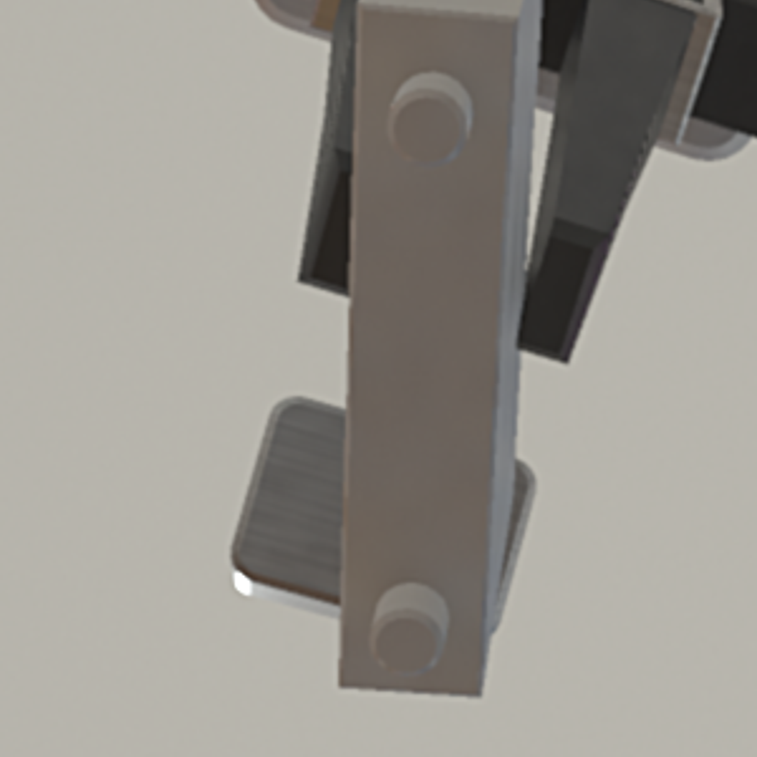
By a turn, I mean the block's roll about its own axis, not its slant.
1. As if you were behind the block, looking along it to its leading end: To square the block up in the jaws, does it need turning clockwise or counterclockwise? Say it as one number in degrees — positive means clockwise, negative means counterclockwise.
-13
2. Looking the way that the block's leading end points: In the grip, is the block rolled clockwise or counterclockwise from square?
Clockwise
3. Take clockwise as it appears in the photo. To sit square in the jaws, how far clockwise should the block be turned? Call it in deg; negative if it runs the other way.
13
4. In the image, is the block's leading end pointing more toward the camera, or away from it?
Toward
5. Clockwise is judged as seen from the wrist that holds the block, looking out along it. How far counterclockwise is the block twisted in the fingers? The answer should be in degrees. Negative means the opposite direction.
-13
